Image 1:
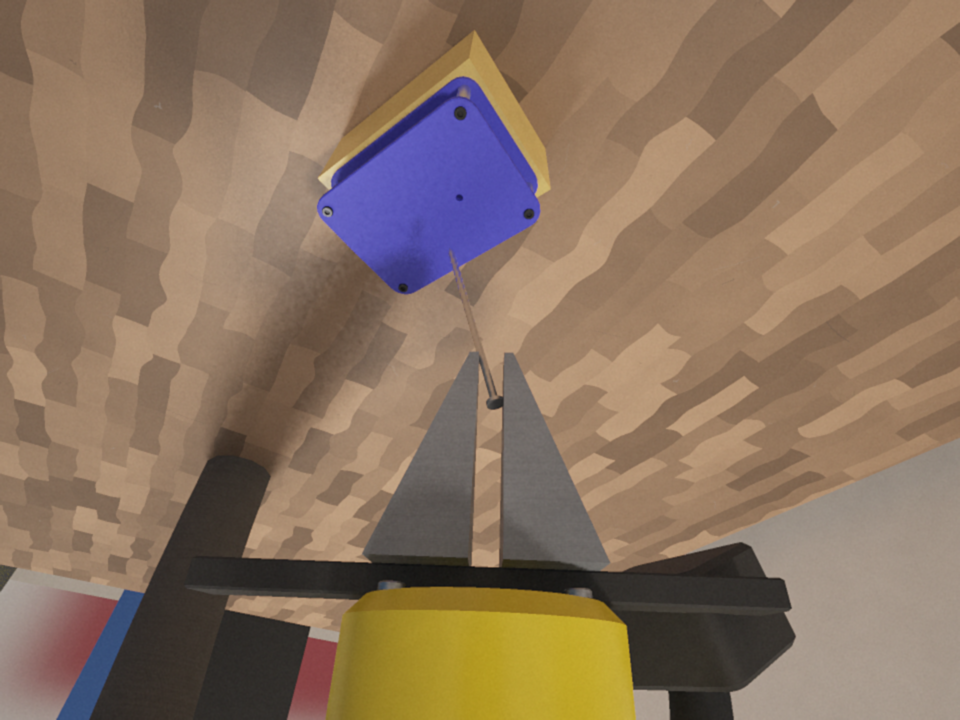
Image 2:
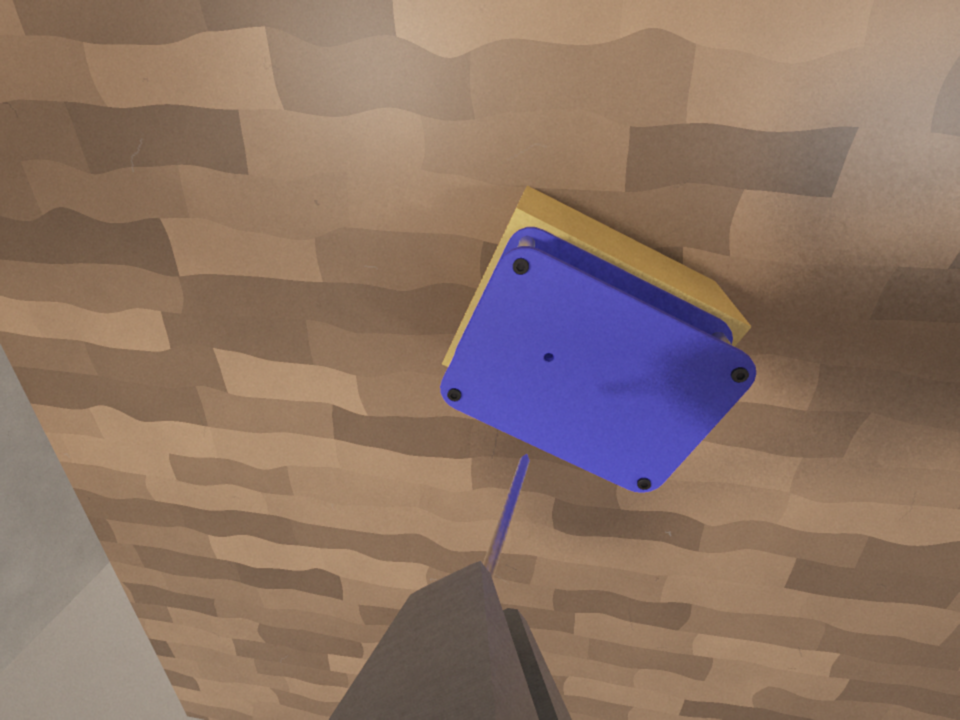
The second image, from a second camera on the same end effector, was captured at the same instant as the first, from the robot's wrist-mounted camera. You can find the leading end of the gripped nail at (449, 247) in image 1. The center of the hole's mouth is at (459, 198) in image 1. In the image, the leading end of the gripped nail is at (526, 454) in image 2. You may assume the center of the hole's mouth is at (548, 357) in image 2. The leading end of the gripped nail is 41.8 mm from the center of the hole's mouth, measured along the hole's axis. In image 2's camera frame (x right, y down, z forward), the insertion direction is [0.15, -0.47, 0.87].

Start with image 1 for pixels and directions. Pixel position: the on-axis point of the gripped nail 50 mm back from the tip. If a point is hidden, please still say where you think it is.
(482, 359)
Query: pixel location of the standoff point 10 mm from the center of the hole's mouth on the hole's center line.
(457, 210)
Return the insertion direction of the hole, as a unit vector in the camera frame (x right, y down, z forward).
[0.03, -0.71, 0.70]
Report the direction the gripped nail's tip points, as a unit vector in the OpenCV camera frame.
[-0.22, -0.73, 0.64]
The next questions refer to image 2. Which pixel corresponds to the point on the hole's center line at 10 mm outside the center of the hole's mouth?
(547, 375)
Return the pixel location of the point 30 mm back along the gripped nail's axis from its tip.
(500, 532)
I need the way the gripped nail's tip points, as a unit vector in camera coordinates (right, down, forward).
[0.22, -0.23, 0.95]
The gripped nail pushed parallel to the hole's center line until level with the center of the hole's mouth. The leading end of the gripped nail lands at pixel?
(537, 363)
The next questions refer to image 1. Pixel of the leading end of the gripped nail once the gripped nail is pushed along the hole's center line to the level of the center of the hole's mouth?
(458, 188)
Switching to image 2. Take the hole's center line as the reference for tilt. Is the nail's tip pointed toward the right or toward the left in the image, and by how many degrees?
Toward the right, 5°
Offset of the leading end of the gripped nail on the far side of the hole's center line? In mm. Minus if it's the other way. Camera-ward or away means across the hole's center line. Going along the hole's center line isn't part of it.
2
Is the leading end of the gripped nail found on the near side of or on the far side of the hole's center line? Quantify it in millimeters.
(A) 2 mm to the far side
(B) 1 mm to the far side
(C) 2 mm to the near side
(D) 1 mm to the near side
A
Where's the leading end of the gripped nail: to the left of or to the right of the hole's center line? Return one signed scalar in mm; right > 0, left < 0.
-3
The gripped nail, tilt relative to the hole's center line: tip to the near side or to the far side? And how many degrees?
Far side, 14°
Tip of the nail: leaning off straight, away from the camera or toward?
Away
